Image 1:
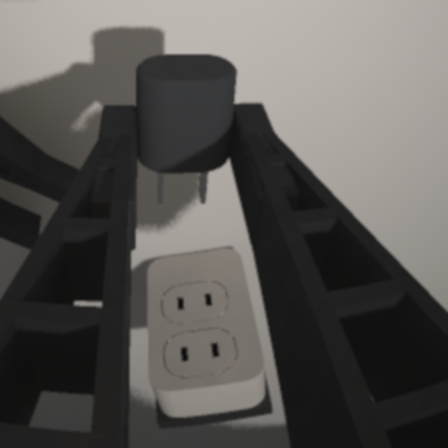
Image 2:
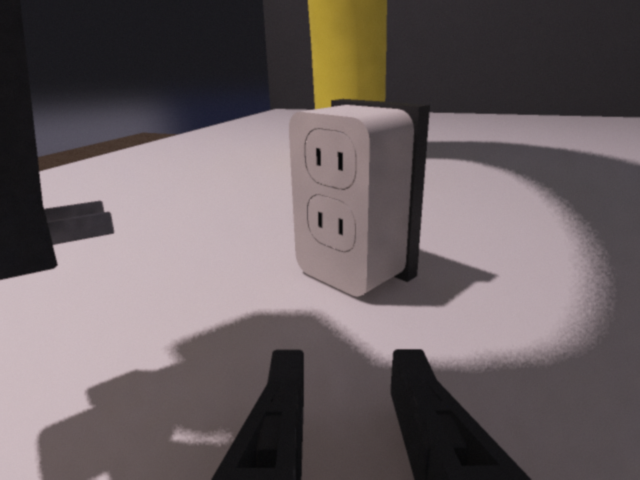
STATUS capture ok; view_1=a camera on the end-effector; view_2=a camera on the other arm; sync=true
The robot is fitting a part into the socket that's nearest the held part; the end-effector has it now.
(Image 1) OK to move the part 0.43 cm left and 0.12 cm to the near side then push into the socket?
Not yet. Tilt the part's tail end 10° left and 3° to the far side, pivoting on its leading end. Then make that move, and slide it straight in.
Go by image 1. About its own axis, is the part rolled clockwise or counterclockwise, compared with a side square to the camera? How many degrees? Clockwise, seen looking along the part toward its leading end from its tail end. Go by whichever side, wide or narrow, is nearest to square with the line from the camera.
Counterclockwise, 6°
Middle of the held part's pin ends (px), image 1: [181, 198]
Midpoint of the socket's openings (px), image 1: [199, 352]
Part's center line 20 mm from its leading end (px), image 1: [183, 146]
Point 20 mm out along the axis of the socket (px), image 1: [194, 327]
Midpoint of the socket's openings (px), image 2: [329, 159]
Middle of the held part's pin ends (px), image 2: [108, 216]
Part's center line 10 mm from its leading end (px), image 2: [69, 222]
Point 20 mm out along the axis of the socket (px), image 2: [293, 168]
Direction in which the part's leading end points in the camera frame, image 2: [0.82, -0.21, 0.53]
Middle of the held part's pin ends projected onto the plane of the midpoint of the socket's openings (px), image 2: [322, 161]
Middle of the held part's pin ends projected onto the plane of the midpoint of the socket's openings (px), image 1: [209, 347]
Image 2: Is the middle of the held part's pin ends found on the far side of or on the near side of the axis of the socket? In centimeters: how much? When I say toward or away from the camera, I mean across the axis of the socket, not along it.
Far side, 0.45 cm
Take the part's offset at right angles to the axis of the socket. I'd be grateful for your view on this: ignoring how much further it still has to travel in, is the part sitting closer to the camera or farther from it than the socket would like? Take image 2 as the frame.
farther
